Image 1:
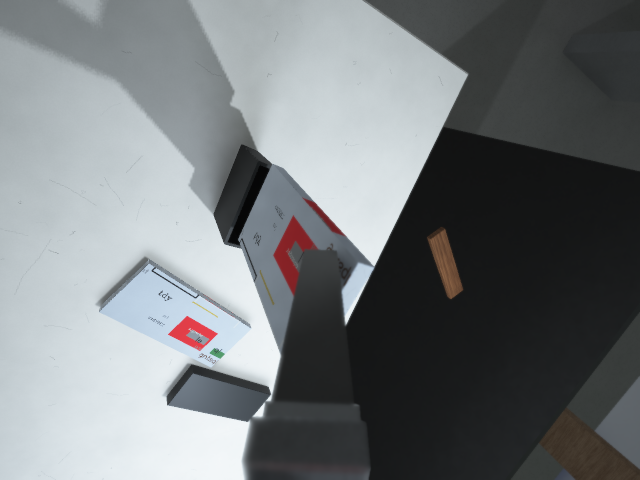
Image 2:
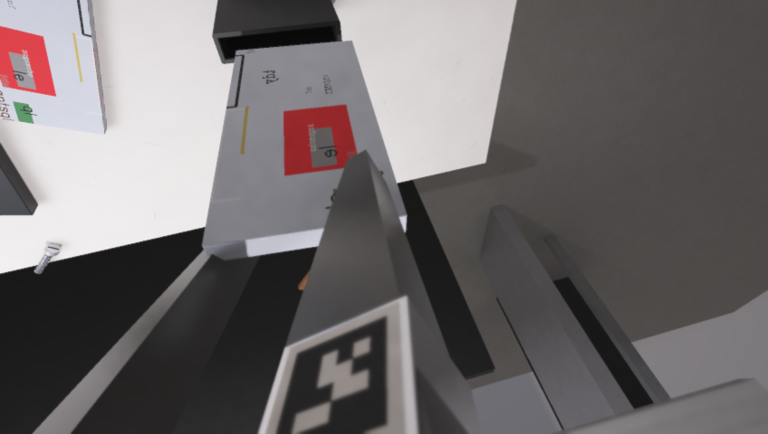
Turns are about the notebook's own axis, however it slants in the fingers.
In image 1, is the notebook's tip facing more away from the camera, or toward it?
away
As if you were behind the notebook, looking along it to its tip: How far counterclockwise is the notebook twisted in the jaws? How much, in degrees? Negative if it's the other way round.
-27
